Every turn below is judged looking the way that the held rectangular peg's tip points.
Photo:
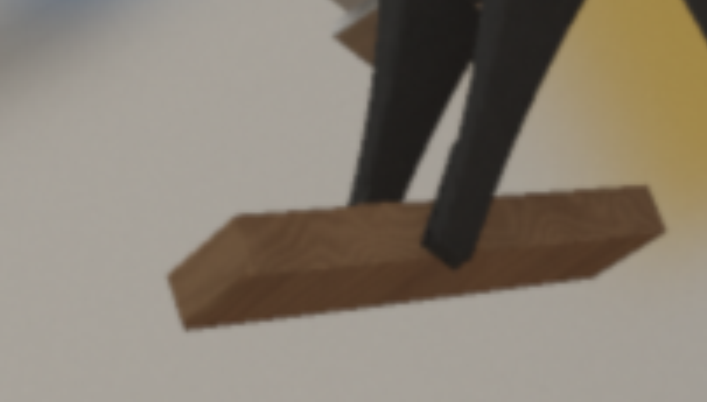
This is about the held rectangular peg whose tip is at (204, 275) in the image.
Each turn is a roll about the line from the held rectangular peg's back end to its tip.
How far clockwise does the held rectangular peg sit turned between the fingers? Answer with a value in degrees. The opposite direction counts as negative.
8
